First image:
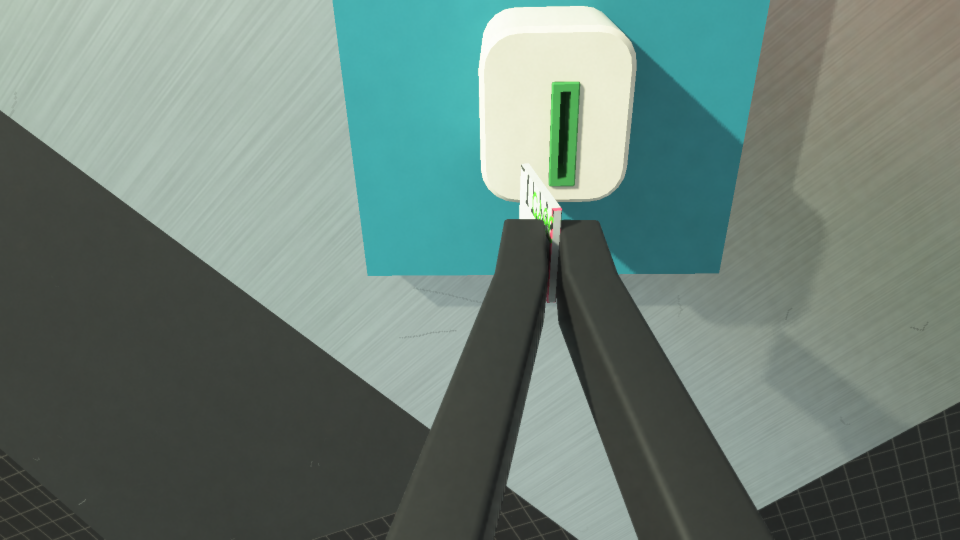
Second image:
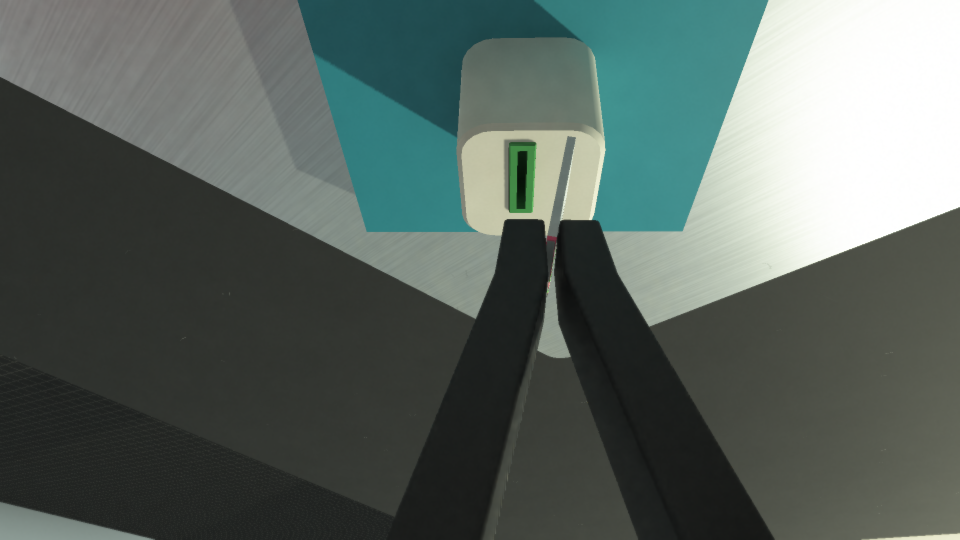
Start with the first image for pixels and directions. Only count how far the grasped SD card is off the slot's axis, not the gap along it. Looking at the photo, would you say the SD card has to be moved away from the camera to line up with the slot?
No
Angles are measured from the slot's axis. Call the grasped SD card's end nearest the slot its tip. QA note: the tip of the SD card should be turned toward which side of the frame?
Right
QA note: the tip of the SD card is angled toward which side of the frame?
Left
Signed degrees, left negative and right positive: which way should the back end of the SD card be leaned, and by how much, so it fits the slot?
-11°
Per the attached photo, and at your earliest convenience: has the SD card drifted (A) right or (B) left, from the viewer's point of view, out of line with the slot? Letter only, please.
B
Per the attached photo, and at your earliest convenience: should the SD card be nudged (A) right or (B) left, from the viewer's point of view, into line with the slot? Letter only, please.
A
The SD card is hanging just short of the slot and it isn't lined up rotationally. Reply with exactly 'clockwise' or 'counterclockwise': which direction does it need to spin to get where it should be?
counterclockwise
